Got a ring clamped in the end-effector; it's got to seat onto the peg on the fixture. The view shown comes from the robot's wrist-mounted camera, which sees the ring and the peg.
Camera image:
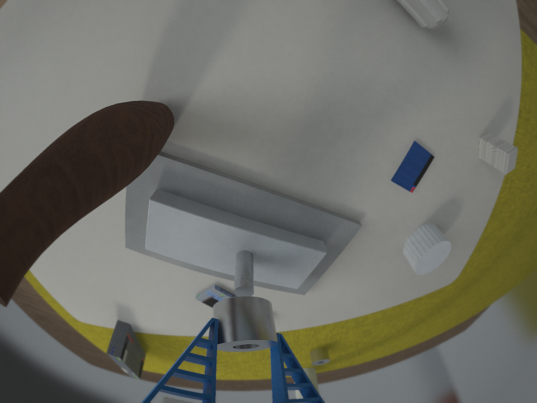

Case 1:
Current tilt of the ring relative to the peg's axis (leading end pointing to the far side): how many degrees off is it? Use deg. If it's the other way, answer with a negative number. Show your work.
If it were straight, the ring would be seen about 59° from end-on
It's seen about 69° from end-on
Its rear end leans 69 - 59 = 10° to the far side, so its leading end points to the near side
Answer: -10
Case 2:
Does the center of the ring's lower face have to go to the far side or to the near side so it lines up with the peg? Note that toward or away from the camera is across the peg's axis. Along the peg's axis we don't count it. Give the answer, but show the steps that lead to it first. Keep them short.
Leading end at (242, 307), peg at (243, 292)
Gap along the axis ≈ 12.1 mm
Pushed straight on, it lands at (242, 288)
Its miss has a component of 3.7 px to the near side
Scale that way ≈ 1.04 px/mm
Offset = 3.7 / 1.04 = 3.6 mm
Answer: Far side
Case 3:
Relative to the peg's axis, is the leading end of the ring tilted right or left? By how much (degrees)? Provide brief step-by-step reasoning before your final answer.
Leading end at (242, 307)
20 mm back along its center line: (246, 345)
If it were straight, that would be at (242, 343)
The difference has a component of 3.9 px right
At about 2.22 px/mm, that's 3.9 / 2.22 = 1.8 mm
Its rear end leans asin(1.8 / 20) = 5° that way, so its leading end points left
Answer: Left, 5°
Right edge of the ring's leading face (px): (271, 305)
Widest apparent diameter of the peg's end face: 20 px
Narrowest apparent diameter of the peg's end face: 11 px
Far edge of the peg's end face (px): (243, 297)
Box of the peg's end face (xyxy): [233, 286, 254, 297]
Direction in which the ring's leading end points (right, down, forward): [-0.13, -0.67, 0.73]
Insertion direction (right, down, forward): [-0.06, -0.53, 0.85]
